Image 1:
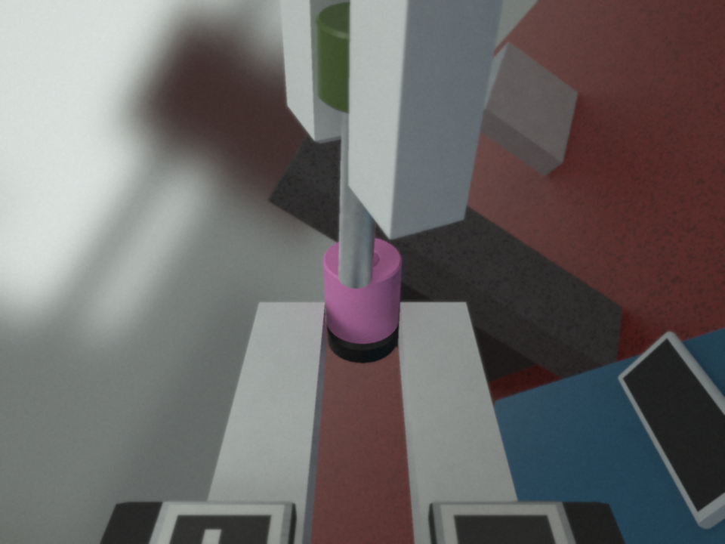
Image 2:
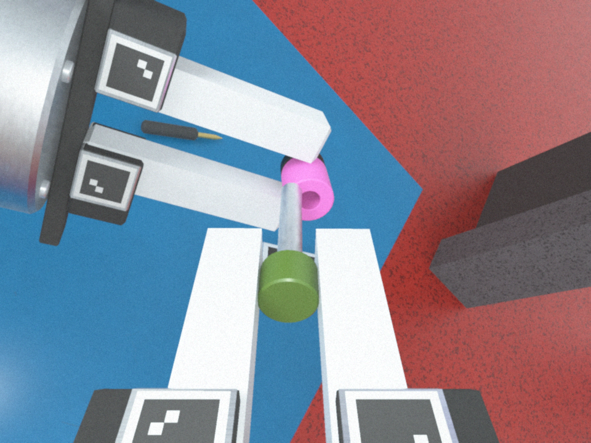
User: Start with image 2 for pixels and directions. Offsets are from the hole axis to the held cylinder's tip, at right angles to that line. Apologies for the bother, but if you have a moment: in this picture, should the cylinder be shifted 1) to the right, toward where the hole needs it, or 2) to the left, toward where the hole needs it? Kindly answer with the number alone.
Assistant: 1

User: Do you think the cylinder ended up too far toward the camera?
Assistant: Yes

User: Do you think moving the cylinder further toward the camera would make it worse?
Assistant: Yes

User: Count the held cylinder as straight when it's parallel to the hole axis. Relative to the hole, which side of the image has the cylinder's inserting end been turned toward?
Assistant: Right

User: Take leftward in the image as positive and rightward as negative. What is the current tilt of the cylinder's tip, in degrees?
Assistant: -6°
